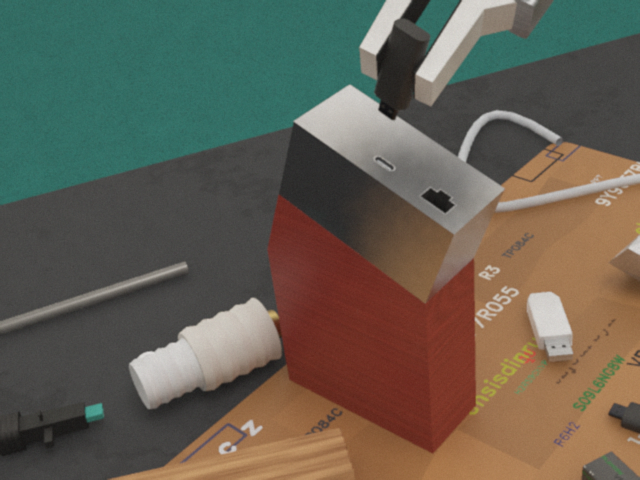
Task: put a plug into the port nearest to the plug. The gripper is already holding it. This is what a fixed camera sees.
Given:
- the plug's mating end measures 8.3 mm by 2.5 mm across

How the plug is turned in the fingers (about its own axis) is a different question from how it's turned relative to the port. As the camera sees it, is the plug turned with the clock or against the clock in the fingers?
with

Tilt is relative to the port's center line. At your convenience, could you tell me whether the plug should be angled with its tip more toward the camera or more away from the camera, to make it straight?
Away

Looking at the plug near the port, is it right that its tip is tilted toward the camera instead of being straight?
Yes

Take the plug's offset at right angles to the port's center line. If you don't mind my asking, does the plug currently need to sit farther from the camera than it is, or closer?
farther

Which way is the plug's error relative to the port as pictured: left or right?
Left

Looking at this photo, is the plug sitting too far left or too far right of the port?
It's sitting too far left.
